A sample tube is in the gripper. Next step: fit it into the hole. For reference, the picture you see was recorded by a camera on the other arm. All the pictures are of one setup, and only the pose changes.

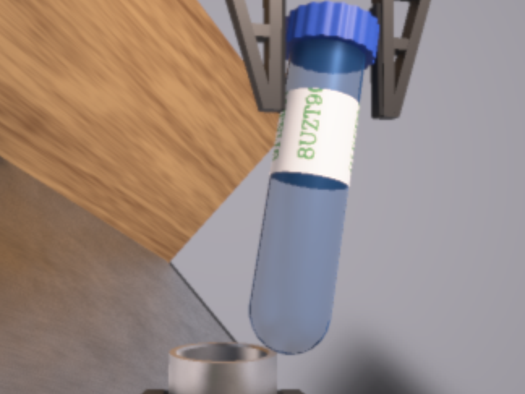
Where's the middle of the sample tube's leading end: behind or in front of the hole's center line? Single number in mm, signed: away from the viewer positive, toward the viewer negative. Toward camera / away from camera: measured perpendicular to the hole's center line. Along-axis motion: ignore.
-5.0
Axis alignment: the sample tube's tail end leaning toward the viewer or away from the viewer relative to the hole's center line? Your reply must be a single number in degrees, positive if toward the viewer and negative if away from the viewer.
-3
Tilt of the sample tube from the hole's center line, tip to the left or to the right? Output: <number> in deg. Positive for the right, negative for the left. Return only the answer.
-10
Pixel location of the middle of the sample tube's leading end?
[283, 353]
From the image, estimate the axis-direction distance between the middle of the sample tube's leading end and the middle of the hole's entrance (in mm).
0.7

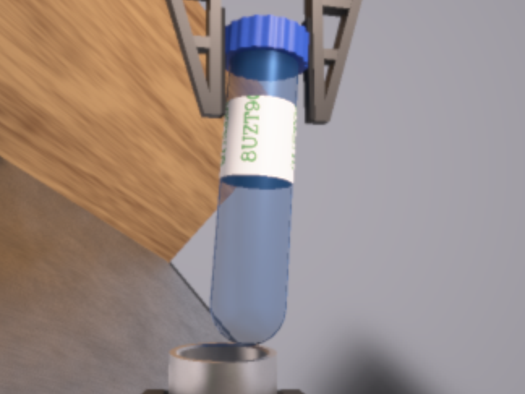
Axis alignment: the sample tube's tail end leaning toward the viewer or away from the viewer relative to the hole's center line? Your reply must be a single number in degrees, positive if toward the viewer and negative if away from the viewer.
-5
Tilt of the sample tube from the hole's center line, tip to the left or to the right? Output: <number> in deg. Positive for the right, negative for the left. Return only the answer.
-4
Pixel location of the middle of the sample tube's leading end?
[245, 344]
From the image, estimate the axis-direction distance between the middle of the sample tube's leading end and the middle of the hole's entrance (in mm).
1.2

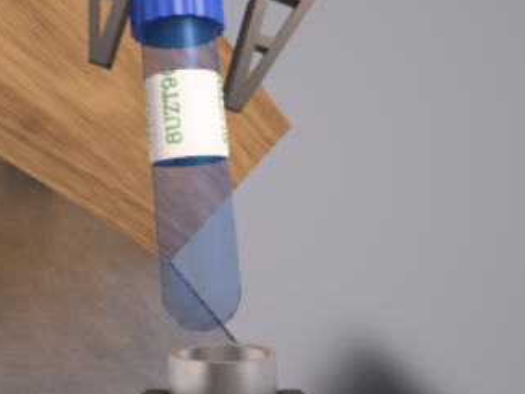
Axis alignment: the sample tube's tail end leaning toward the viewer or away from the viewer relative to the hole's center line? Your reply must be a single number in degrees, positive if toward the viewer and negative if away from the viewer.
1
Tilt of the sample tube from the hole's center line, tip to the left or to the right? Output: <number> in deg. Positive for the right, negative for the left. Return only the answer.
6
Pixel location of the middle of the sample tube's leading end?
[205, 330]
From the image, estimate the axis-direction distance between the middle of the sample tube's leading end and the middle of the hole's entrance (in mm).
5.7

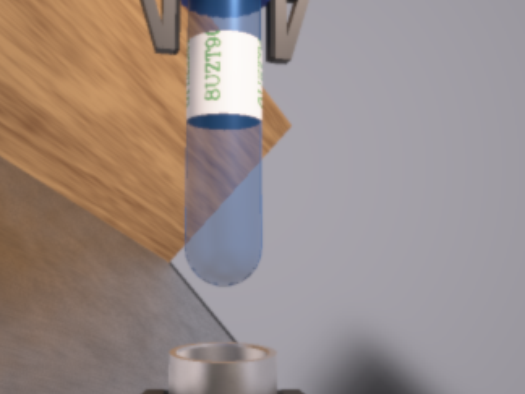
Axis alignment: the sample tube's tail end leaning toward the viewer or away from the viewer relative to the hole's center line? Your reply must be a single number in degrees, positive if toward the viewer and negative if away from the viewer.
0
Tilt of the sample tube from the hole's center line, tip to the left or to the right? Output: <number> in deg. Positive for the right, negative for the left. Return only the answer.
0
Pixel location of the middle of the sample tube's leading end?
[223, 285]
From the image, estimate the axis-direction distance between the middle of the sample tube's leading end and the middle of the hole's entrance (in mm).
17.3

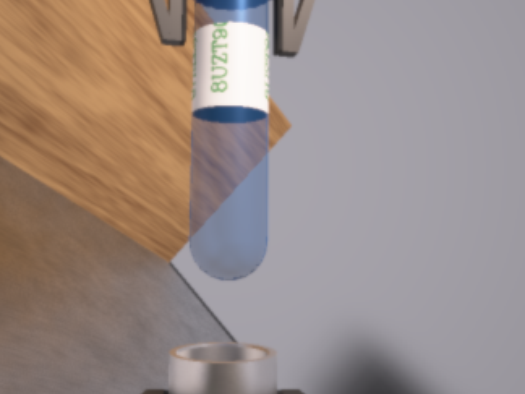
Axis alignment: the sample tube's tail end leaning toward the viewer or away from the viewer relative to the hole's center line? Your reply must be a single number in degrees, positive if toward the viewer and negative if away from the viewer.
0
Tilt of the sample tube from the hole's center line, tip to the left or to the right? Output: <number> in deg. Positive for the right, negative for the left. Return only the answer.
-1
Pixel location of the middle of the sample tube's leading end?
[227, 280]
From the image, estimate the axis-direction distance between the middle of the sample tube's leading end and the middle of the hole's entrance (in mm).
19.0

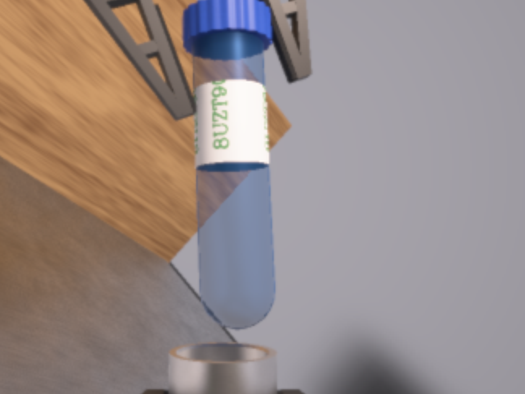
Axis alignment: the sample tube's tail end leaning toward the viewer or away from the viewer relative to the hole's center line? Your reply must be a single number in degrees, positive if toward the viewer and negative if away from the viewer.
0
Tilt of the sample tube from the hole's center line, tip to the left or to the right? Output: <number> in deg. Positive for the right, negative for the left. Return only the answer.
2
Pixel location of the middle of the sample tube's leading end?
[239, 328]
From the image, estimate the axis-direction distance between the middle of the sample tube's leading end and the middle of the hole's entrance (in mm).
5.3

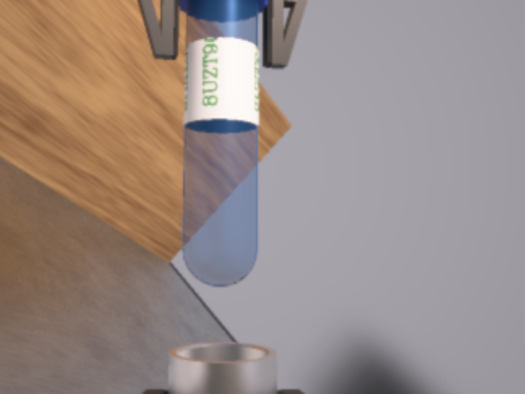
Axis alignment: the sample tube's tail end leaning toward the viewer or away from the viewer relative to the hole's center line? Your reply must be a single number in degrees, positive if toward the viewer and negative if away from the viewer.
1
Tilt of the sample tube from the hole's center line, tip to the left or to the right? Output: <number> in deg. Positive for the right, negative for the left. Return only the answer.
0
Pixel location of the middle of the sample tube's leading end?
[219, 286]
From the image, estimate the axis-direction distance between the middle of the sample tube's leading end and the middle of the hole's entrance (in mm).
16.8
